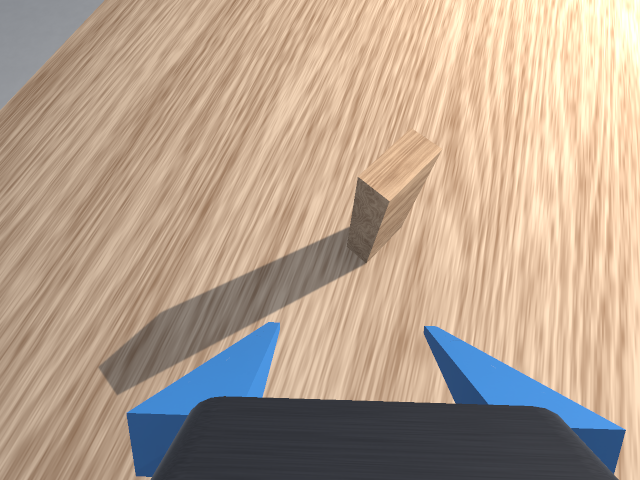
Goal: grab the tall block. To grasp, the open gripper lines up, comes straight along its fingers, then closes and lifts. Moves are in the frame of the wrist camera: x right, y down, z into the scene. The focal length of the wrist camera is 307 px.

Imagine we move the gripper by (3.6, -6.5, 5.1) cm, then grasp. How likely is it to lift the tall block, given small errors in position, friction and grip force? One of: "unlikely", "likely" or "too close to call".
likely

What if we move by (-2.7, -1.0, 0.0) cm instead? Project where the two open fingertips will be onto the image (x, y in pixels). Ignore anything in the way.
(224, 305) and (367, 308)

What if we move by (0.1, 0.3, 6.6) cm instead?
(293, 303) and (393, 305)

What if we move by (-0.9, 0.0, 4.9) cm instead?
(275, 304) and (383, 307)

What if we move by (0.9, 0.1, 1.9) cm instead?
(299, 318) and (427, 321)

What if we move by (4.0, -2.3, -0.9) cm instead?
(361, 281) and (515, 285)

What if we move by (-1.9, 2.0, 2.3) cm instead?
(251, 349) and (376, 352)

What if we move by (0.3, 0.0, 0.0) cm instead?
(285, 325) and (430, 329)

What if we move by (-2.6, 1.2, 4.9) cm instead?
(249, 322) and (357, 325)
